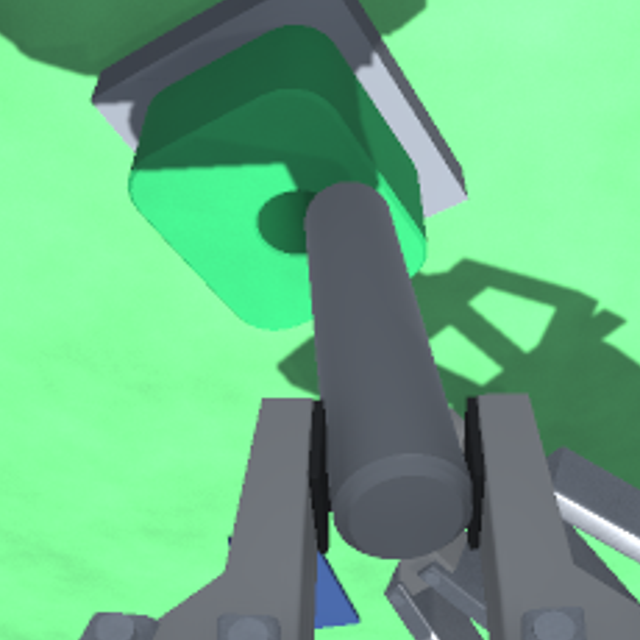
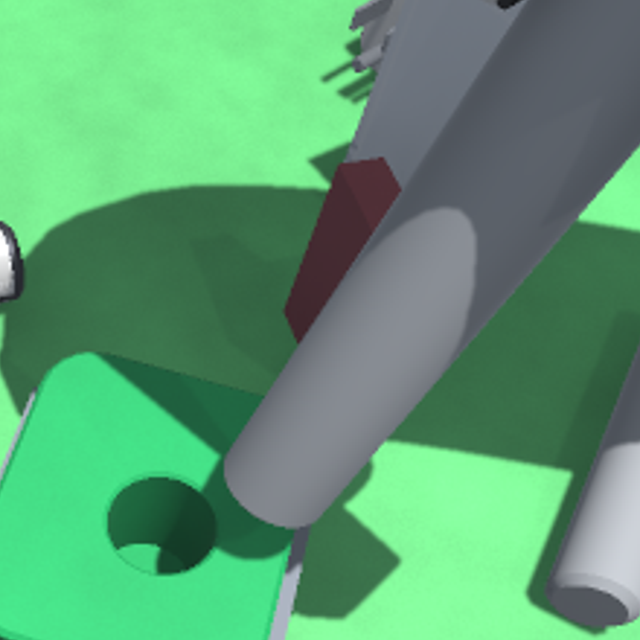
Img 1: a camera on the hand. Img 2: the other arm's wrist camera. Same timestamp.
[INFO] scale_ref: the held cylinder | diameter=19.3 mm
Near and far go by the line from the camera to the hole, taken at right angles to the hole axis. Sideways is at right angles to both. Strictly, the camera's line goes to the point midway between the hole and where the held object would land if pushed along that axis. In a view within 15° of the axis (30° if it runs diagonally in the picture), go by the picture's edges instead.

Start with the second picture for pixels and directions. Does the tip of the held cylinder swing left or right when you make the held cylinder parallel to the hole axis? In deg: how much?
right, 10 degrees
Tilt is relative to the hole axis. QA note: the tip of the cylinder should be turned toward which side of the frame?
Right
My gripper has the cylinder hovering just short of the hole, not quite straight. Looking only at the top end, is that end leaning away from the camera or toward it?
Away from the camera.
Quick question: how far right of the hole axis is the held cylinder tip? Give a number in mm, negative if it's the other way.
15.9
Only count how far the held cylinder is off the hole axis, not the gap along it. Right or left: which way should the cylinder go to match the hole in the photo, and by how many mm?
Left, 15.9 mm
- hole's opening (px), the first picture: [299, 225]
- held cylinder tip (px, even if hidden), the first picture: [347, 218]
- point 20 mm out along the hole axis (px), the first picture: [298, 283]
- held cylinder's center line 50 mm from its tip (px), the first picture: [369, 334]
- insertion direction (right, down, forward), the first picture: [-0.10, -0.65, 0.75]
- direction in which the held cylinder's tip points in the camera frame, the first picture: [-0.17, -0.41, 0.90]
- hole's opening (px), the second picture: [162, 522]
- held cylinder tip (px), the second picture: [269, 489]
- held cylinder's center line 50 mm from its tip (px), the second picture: [443, 259]
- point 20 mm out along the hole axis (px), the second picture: [178, 466]
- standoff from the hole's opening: 12.6 mm
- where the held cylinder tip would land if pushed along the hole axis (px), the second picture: [253, 523]
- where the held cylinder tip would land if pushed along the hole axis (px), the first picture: [346, 183]
